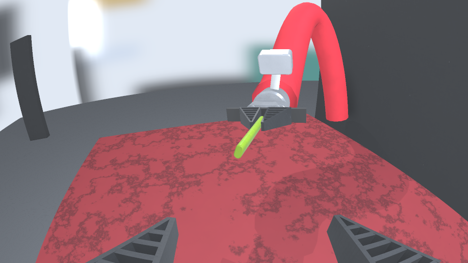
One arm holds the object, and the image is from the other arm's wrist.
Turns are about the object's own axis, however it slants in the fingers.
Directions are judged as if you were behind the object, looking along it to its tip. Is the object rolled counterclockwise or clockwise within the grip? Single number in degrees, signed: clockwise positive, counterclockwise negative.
-22
